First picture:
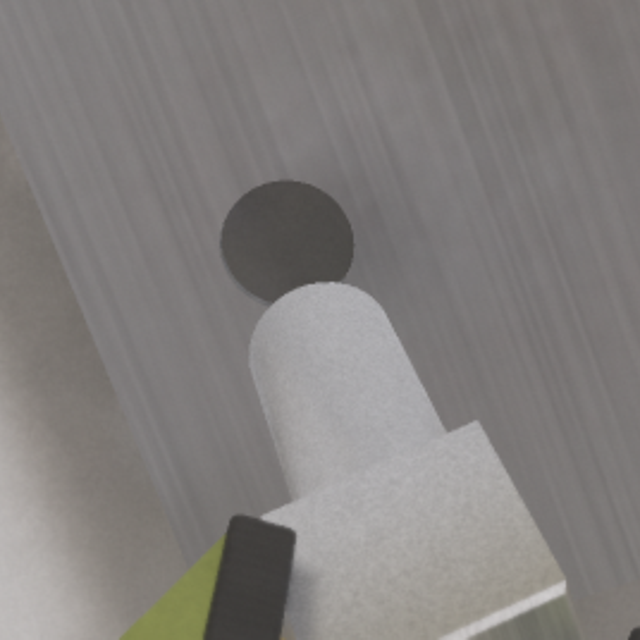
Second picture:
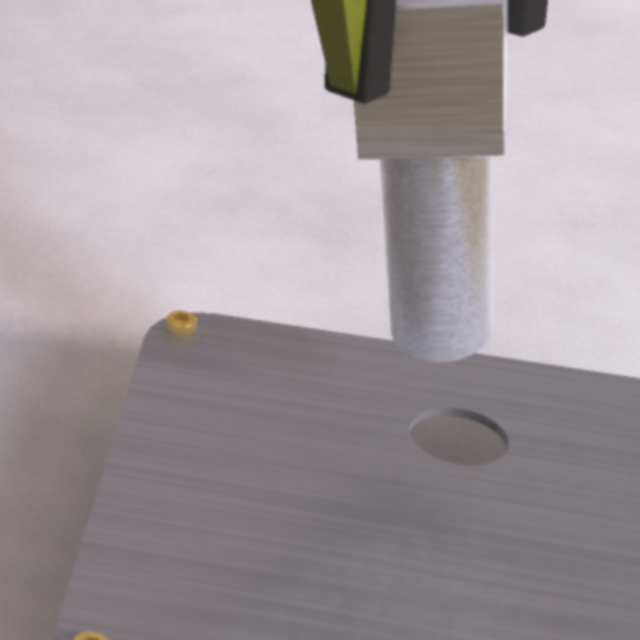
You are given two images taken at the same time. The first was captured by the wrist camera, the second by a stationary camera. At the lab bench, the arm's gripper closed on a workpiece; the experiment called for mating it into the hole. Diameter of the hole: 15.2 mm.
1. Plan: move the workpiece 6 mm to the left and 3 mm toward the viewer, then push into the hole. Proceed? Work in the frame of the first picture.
No. Tilt the workpiece's tail end 15 degrees to the left and 3 degrees toward the viewer, pivoting on its tip. Then make that move, and slide it straight in.
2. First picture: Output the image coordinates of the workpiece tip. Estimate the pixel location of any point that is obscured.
(318, 341)
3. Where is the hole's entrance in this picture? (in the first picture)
(287, 245)
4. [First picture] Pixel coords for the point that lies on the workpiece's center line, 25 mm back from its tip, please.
(368, 462)
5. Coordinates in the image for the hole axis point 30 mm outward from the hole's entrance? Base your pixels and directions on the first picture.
(259, 332)
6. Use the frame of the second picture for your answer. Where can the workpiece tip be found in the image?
(442, 337)
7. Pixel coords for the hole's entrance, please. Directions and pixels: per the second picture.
(459, 435)
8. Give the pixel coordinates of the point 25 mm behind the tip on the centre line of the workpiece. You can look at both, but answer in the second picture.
(437, 206)
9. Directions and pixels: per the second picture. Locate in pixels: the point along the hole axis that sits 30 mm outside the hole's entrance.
(497, 271)
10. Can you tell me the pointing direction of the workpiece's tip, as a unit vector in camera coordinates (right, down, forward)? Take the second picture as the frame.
[0.20, 0.70, 0.68]
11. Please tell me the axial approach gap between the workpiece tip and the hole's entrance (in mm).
19
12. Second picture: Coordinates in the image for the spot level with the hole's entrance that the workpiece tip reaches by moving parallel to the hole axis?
(419, 440)
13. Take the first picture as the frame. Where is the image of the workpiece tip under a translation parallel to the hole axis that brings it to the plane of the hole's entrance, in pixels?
(329, 284)
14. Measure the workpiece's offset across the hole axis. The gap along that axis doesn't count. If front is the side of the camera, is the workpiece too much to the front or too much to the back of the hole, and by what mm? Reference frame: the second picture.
Too much to the front, 3 mm.
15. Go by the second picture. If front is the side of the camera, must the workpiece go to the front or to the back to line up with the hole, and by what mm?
To the back, 3 mm.
